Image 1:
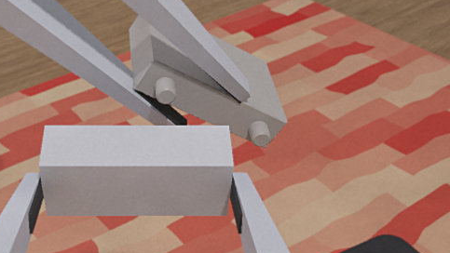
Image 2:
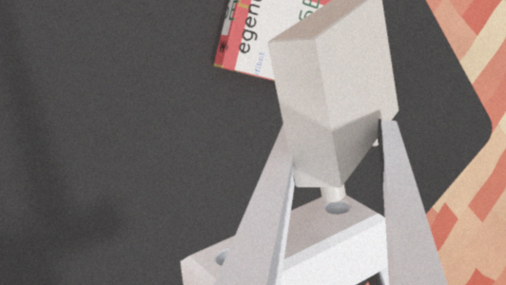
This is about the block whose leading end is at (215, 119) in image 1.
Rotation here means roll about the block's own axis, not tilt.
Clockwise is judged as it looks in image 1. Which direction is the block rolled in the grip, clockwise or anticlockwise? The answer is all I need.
anticlockwise
